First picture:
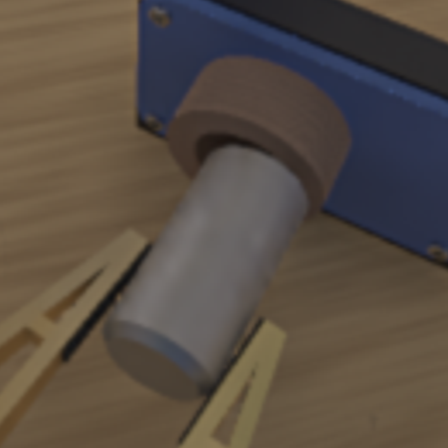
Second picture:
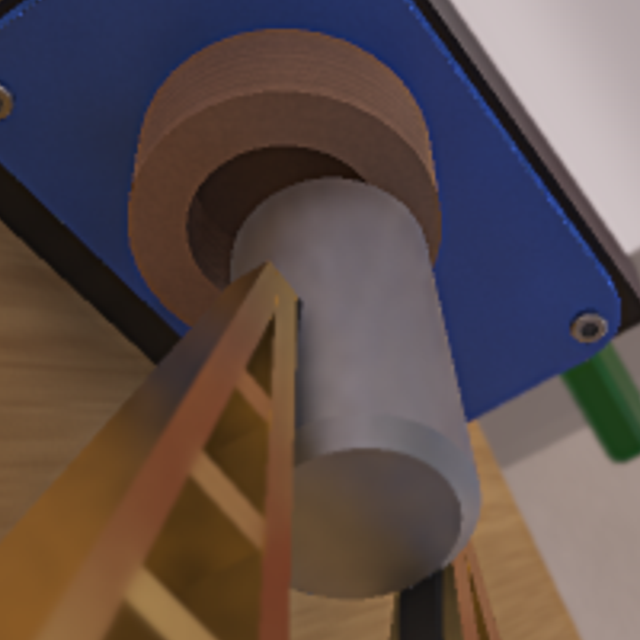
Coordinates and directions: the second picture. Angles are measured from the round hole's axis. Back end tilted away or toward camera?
toward
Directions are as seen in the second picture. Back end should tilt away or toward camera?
away
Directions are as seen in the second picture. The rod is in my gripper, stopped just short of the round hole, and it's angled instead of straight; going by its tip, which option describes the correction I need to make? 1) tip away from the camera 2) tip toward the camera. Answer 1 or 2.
2
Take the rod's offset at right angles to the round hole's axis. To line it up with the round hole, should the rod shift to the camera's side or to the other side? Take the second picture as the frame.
the camera's side
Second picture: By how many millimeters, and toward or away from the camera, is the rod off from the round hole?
1.9 mm away from the camera.
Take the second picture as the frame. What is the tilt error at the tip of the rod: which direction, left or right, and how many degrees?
Left, 2°
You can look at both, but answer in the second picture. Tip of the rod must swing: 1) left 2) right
2
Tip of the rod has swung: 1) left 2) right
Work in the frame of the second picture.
1
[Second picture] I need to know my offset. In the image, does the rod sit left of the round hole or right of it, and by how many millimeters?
Right of it, 4.7 mm
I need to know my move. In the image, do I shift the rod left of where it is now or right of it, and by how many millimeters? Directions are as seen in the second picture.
Left of it, 4.7 mm
